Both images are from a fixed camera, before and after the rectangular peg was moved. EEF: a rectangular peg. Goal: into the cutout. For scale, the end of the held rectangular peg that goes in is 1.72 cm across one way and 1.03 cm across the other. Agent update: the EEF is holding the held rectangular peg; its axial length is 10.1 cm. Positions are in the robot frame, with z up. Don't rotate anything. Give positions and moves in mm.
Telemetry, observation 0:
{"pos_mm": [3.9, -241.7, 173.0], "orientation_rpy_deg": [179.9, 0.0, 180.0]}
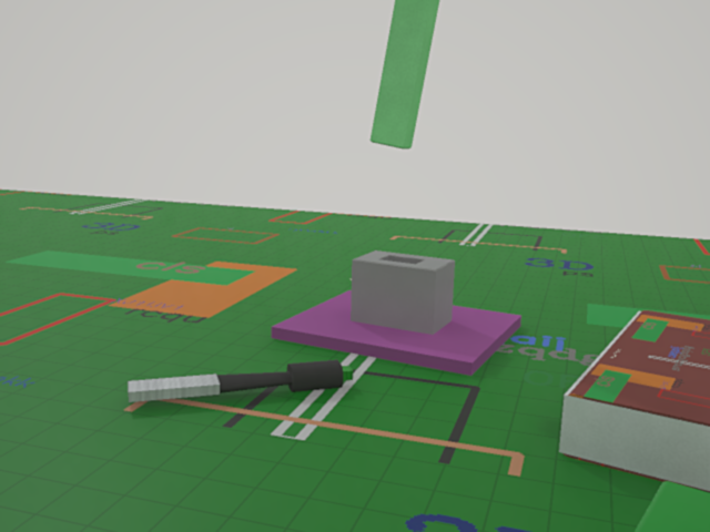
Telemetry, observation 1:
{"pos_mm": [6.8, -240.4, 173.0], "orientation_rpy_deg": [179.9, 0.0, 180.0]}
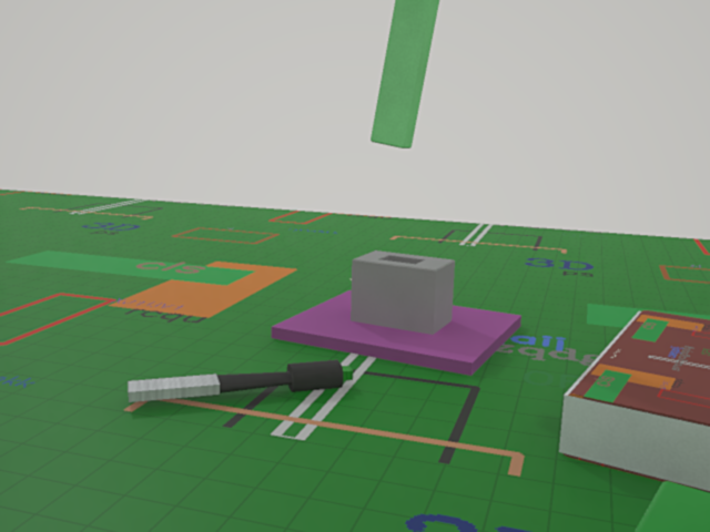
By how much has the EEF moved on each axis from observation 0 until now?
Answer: [2.9, 1.3, 0.0]
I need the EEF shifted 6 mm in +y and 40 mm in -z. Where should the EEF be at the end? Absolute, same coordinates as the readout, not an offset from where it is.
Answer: [6.8, -234.4, 133.0]
